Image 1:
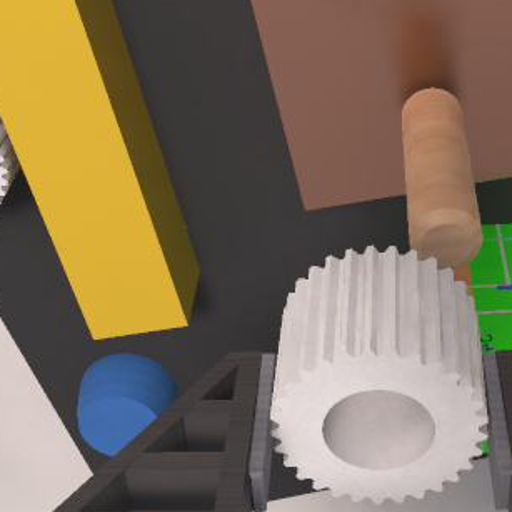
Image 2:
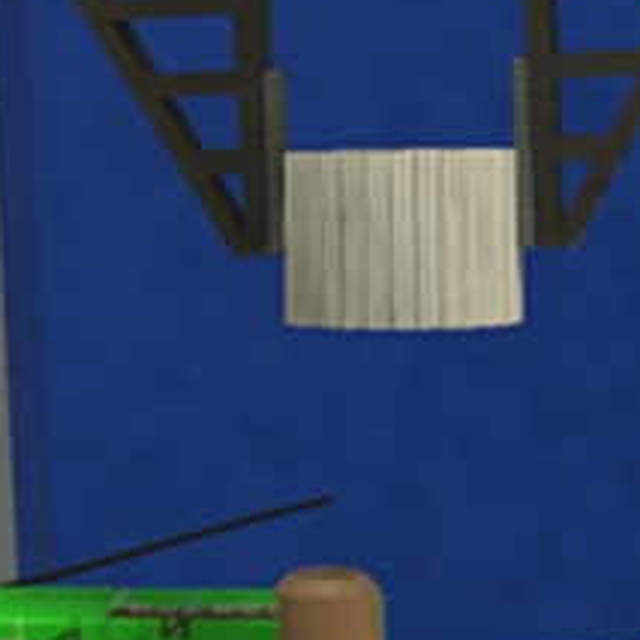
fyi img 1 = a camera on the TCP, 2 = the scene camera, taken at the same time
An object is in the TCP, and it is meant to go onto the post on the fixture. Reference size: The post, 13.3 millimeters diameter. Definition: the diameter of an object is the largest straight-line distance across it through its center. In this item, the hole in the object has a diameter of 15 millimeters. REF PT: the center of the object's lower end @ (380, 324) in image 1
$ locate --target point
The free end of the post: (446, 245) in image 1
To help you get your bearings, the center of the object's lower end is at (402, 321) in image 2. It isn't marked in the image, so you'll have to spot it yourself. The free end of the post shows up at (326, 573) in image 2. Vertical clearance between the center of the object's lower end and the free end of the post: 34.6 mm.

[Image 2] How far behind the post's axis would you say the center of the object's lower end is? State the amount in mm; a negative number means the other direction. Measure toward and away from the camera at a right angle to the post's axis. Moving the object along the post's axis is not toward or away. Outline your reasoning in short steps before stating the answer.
Image 2: leading end at (402, 321), post at (326, 573)
Image 1: leading end at (380, 324), post at (446, 245)
Let g be the gap along the axis, d the offset away from image 2's camera, and s the offset to the right in image 2
s ≈ 10.9 mm
In image 2 it looks 32.0 mm out along the axis: 0.98 g + 0.18 d = 32.0
In image 1 it looks 10.4 mm out along the axis: 0.55 g + 0.84 d + 0.02 s = 10.4
Solving: g = 34.6 mm, d = -10.5 mm
Final answer: -10.5
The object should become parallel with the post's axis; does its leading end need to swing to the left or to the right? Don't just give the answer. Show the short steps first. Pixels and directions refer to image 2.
Leading end at (402, 321)
20 mm back along its center line: (400, 165)
If it were straight, that would be at (395, 166)
The difference has a component of 5.1 px to the right
At about 8.17 px/mm, that's 5.1 / 8.17 = 0.6 mm
Its tail end leans asin(0.6 / 20) = 2° that way, so its leading end points to the left
Final answer: right
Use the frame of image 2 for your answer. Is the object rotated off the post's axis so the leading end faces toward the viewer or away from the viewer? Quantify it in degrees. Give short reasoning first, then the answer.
If it were straight, the object would be seen about 84° from end-on
It's seen about 86° from end-on
Its tail end leans 86 - 84 = 2° away from the viewer, so its leading end points toward the viewer
Final answer: 2° toward
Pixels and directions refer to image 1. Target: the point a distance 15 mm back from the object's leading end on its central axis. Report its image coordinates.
(379, 395)
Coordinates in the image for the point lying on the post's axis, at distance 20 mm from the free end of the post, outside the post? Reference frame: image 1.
(454, 312)
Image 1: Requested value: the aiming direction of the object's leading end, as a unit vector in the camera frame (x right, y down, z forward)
[0.01, -0.62, 0.78]
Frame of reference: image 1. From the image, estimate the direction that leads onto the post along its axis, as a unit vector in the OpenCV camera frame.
[-0.01, -0.58, 0.81]
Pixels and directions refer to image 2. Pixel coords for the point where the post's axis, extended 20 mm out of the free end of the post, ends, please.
(319, 424)
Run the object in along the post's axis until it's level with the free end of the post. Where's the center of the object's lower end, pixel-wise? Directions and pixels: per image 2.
(413, 587)
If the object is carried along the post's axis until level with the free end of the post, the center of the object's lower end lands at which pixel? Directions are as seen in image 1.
(377, 204)
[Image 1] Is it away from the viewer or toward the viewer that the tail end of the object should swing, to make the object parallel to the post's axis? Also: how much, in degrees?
3° toward
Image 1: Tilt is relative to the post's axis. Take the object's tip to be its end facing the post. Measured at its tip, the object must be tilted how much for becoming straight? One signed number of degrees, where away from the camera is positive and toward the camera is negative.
+3°
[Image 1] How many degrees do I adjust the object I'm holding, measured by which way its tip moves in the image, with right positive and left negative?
-2°
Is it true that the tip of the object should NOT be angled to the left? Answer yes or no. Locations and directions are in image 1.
no
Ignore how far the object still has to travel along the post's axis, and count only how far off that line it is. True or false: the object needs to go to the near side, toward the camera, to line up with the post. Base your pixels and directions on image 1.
False
